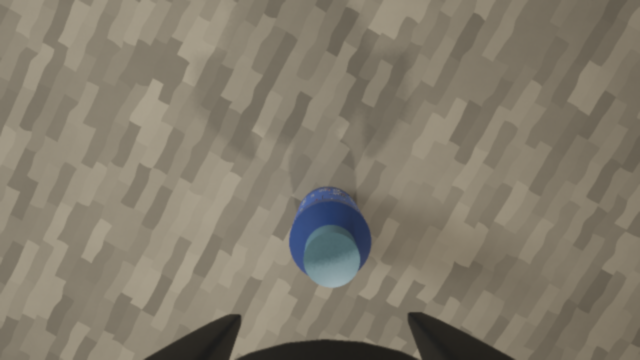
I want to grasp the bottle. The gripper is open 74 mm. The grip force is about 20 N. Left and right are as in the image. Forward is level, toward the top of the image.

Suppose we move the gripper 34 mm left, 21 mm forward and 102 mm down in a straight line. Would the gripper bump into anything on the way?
Yes.
